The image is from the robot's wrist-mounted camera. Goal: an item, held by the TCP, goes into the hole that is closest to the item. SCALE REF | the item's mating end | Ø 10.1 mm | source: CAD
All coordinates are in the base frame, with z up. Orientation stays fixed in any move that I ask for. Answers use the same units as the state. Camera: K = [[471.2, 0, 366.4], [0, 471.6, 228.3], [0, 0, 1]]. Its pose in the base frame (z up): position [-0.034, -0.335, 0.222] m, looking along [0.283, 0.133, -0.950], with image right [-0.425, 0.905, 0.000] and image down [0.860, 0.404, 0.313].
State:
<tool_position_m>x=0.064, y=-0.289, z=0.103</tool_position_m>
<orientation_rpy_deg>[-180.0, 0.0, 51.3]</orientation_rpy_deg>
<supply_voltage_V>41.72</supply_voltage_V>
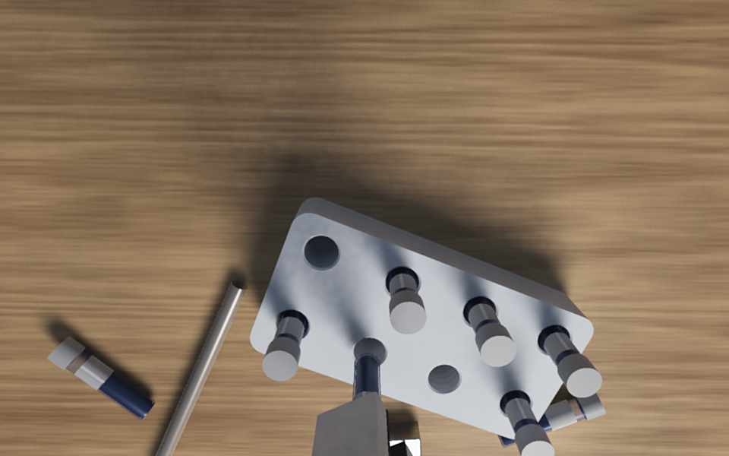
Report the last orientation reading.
[-180.0, 0.0, 51.3]
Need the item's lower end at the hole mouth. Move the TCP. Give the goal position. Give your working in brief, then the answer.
Now at x=0.064, y=-0.289, z=0.103
Move by x=-0.001, y=0.001, z=-0.006
x: 0.064 - 0.001 = 0.063
y: -0.289 + 0.001 = -0.288
z: 0.103 - 0.006 = 0.097
Answer: x=0.063, y=-0.288, z=0.097
